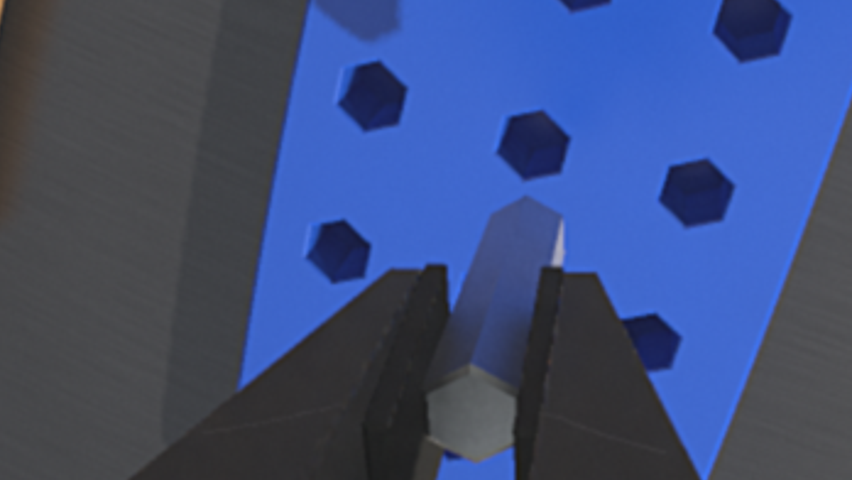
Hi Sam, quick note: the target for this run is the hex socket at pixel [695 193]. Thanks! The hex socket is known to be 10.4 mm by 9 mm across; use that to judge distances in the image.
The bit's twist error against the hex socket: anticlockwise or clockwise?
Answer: The twist error is anticlockwise.

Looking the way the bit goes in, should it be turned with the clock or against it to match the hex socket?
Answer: With it

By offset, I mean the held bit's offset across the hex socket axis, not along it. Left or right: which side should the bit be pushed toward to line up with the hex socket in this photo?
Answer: right

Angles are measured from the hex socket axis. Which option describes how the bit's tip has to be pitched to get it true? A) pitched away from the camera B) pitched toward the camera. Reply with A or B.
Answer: B

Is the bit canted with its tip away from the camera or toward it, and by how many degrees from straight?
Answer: Tip away from the camera, 3.4°
